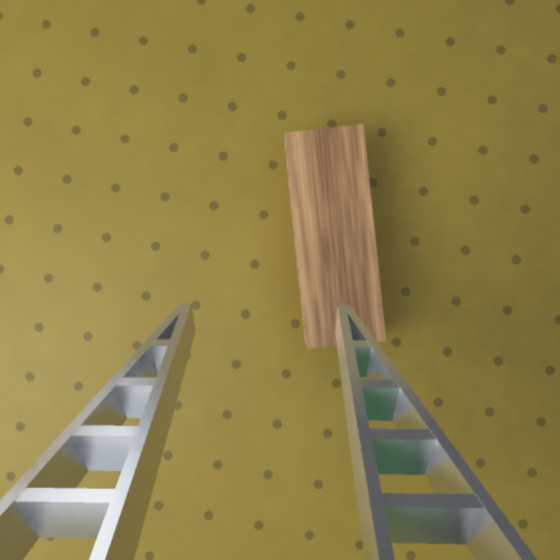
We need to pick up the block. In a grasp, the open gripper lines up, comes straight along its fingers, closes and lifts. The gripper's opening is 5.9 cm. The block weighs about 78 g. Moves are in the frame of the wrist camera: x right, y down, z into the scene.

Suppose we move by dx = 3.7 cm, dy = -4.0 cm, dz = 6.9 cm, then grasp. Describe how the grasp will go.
It's held firmly, and lifts cleanly.
